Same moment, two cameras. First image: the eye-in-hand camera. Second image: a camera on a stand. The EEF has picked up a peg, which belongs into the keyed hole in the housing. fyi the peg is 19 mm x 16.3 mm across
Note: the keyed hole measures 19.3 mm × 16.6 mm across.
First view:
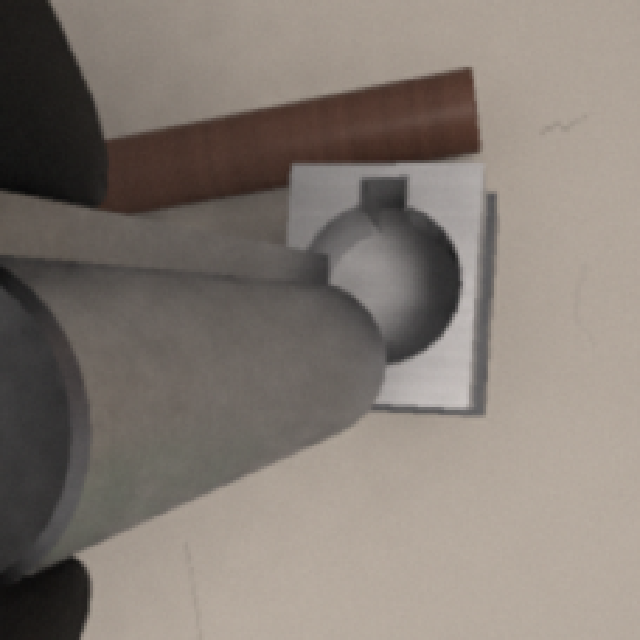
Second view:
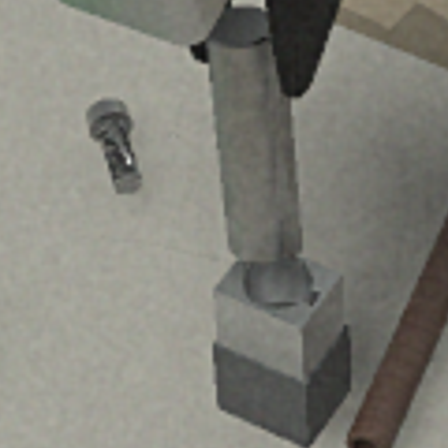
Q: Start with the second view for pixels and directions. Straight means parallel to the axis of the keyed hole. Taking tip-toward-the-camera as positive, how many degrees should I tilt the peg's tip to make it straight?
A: -7 degrees

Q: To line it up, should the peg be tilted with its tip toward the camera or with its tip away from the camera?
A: Tilt it 7° with its tip away from the camera.

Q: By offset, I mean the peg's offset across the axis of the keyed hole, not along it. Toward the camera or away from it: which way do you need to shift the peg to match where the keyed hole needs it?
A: Toward

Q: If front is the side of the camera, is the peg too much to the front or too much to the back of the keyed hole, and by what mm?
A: Too much to the back, 10 mm.

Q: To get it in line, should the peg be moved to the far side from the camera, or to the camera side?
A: To the camera side, 10 mm.

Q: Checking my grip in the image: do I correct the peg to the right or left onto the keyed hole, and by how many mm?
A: Right, 3 mm
